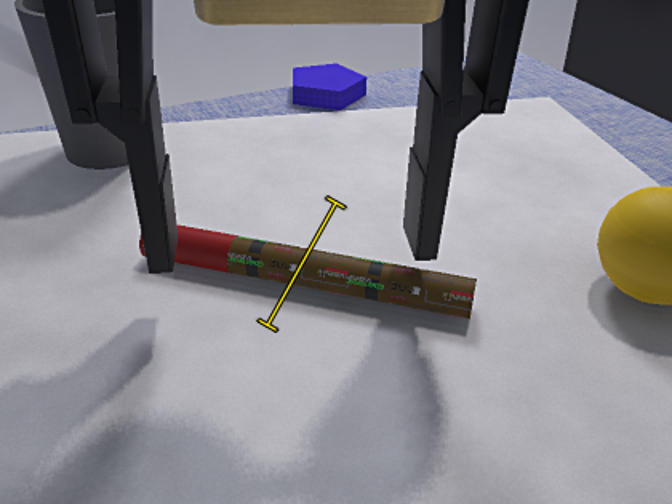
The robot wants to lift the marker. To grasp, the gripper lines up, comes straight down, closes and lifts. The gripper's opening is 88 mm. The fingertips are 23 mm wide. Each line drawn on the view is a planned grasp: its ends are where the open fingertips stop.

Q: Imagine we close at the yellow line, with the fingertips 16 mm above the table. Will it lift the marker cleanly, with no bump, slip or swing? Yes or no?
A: No
